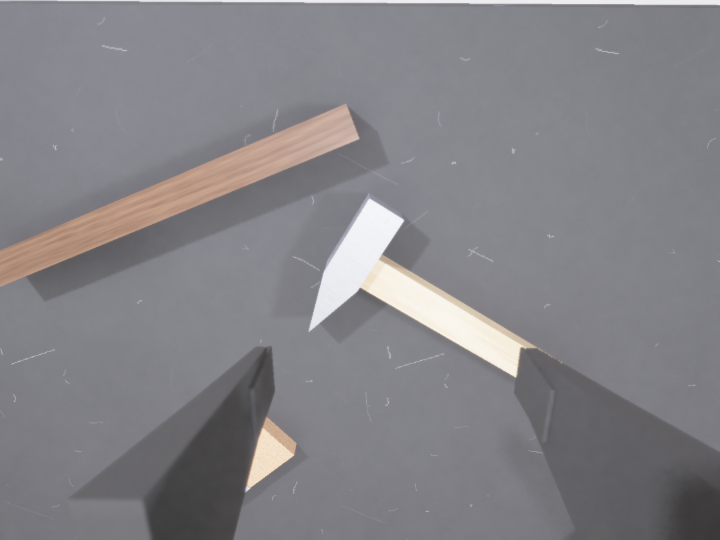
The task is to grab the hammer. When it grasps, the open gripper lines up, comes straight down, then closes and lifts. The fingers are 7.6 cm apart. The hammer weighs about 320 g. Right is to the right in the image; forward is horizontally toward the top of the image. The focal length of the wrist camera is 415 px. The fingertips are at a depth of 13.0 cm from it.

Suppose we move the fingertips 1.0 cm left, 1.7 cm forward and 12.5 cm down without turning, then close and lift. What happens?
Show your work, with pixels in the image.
Open fingertips: [299, 228] and [428, 228]
Their height above the table: 1.3 cm
Way in: clear.
The fingers overlap it by 0.9 cm from their tips.
Width at the pads: 3.4 cm
Once gripped, the pads press on it head-on.
Weight: about 320 g
Center of mass: [368, 265], 2.3 cm horizontally from the middle of where it's gripped
The pads can hold that.
Answer: It's held firmly, and lifts cleanly.

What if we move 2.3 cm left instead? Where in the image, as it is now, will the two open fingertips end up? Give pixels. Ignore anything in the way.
[200, 368] and [442, 369]

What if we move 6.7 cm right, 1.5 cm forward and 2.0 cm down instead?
[475, 302] and [695, 302]

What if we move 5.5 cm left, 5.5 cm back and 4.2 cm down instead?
[178, 423] and [346, 424]
